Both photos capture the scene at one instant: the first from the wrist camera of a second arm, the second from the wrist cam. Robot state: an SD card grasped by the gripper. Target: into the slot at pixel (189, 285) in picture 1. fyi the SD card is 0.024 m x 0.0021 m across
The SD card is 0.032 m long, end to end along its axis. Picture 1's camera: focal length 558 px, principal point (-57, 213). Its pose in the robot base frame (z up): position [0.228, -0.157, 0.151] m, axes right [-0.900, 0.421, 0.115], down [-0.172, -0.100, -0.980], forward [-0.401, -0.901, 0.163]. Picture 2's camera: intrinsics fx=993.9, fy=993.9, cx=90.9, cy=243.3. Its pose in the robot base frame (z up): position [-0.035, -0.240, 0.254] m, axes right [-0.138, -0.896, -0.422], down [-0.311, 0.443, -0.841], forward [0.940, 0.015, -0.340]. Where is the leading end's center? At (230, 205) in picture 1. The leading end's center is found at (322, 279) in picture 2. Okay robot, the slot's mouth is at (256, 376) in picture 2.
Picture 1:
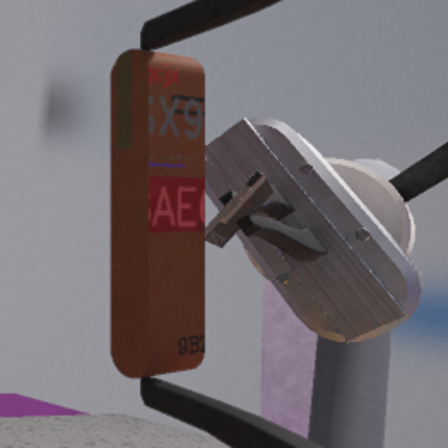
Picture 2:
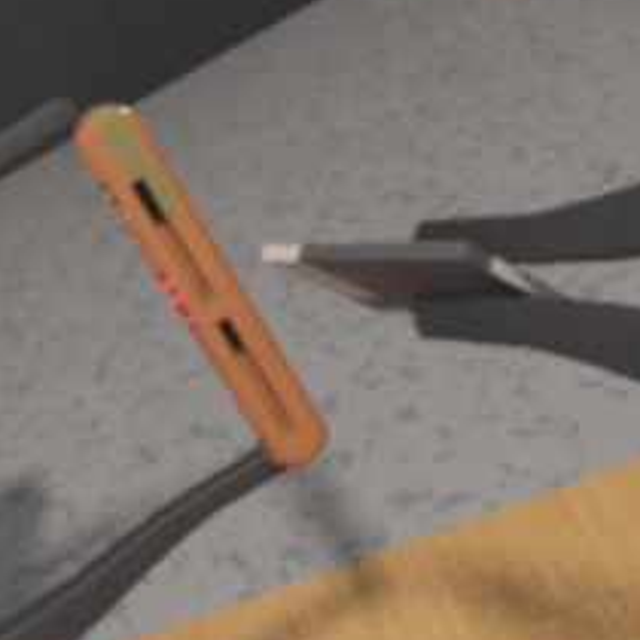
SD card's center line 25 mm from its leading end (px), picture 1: (241, 216)
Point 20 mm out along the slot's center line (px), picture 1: (246, 281)
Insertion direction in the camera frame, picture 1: [-0.91, 0.00, -0.42]
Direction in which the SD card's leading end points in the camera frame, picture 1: [-0.57, -0.13, -0.81]
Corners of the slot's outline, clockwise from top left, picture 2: (214, 323), (227, 315), (297, 428), (284, 436)
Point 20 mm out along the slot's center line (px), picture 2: (285, 414)
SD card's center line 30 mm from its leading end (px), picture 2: (512, 283)
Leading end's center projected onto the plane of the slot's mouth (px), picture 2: (268, 243)
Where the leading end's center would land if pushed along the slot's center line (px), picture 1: (146, 204)
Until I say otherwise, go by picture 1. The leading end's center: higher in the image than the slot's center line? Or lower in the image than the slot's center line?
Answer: Higher
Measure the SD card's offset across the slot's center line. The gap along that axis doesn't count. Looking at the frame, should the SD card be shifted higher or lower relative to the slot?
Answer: Lower
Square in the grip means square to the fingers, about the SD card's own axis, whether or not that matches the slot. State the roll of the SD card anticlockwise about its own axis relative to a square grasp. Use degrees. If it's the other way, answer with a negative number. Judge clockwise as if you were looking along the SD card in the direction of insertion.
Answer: -17
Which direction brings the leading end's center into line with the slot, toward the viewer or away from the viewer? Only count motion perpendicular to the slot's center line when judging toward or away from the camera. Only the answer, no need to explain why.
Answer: Toward
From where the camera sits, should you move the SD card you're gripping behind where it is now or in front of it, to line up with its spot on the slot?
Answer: In front
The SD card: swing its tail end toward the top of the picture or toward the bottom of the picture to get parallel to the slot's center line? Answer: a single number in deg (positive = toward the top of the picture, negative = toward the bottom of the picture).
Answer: 5
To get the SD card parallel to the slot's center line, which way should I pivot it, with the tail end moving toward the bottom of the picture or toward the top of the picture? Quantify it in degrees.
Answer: Up, 5°
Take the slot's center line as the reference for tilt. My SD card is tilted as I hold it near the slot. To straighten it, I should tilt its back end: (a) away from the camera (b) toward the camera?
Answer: b
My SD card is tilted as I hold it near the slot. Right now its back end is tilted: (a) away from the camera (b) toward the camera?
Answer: a
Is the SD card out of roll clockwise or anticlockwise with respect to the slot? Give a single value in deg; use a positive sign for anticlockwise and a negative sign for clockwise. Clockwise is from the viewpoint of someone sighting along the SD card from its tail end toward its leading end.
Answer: 37
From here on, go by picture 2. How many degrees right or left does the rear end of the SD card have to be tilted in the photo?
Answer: 29° left.
